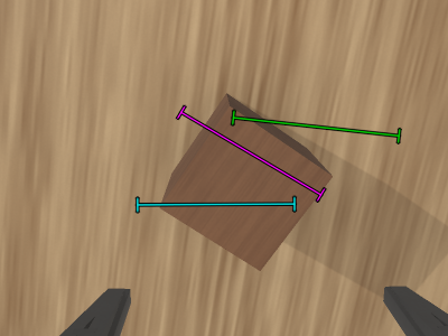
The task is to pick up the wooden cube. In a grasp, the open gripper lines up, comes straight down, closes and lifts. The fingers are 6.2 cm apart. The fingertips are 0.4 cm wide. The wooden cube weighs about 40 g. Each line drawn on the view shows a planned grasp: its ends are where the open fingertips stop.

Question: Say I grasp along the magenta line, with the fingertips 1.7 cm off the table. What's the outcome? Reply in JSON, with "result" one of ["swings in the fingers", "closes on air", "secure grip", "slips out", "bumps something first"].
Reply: {"result": "secure grip"}
